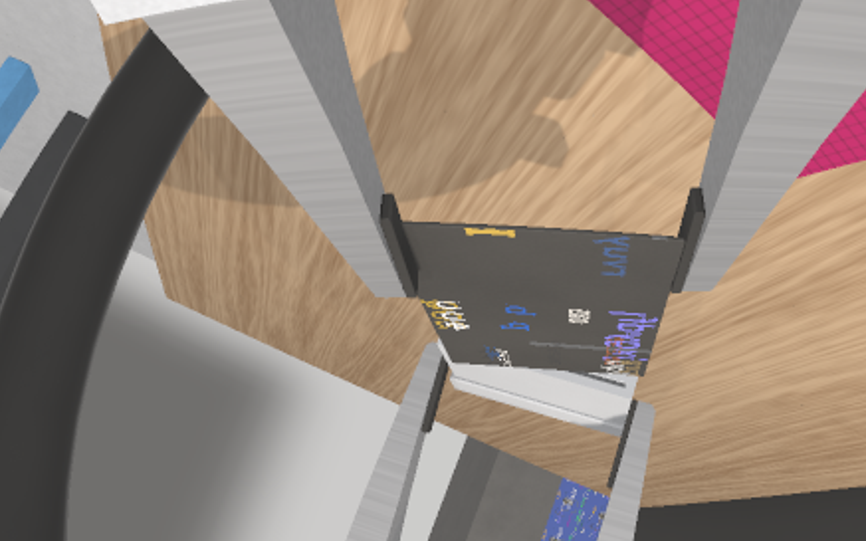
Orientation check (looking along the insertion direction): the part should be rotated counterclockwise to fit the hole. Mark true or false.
False
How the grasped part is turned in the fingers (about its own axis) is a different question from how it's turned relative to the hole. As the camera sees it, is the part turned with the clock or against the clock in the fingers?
with
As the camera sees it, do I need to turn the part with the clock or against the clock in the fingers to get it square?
against
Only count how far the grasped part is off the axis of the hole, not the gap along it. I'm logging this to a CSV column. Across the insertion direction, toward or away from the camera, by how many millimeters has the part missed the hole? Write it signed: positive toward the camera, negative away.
5.9
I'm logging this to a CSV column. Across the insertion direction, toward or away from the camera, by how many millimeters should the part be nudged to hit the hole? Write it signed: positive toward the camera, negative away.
-5.9
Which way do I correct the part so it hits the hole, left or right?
left
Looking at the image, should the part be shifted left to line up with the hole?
Yes
